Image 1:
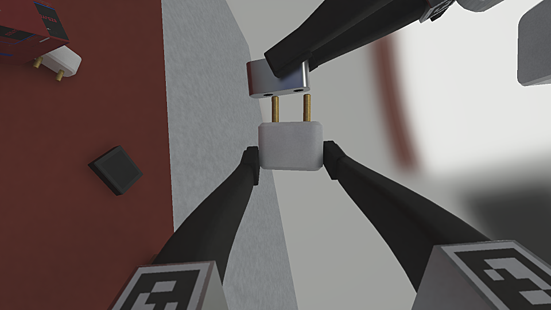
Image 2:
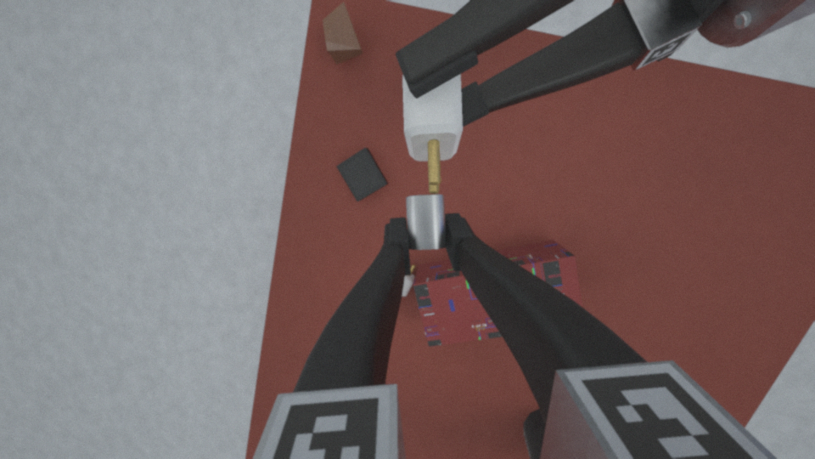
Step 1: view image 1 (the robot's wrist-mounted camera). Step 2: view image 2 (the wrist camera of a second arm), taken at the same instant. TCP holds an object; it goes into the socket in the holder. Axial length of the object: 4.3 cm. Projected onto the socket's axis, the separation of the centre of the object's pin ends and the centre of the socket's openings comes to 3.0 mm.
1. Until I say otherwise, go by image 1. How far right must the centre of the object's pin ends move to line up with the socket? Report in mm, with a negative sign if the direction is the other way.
-5

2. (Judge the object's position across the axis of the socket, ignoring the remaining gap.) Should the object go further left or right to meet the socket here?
left

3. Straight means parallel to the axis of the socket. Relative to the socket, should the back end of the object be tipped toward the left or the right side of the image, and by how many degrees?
Toward the right side, 4 degrees

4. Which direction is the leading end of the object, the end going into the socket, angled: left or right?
right

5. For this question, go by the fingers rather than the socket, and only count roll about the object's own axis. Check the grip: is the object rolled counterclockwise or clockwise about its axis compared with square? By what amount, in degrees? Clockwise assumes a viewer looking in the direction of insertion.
counterclockwise, 15°

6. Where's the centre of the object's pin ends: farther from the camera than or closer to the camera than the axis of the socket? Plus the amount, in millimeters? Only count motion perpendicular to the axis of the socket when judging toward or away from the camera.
closer, 5 mm
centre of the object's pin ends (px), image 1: [290, 95]
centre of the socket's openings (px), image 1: [283, 92]
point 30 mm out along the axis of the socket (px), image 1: [286, 141]
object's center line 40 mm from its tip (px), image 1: [290, 163]
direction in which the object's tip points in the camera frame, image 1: [-0.01, -1.00, -0.10]
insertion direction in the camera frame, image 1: [-0.08, -0.99, -0.09]
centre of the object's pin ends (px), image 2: [434, 189]
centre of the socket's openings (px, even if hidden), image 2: [425, 198]
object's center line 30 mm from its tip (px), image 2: [432, 113]
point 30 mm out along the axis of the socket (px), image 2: [422, 124]
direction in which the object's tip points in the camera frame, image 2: [0.03, 1.00, -0.05]
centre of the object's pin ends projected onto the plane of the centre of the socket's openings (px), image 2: [434, 196]
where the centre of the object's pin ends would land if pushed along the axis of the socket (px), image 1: [290, 90]

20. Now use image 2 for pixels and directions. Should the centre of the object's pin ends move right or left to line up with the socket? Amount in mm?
left, 4 mm

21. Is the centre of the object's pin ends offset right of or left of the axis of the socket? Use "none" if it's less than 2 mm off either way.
right

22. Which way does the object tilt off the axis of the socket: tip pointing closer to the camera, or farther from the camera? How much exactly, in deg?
closer, 4°

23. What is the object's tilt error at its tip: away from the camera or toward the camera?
The tip is off by 4° toward the camera.
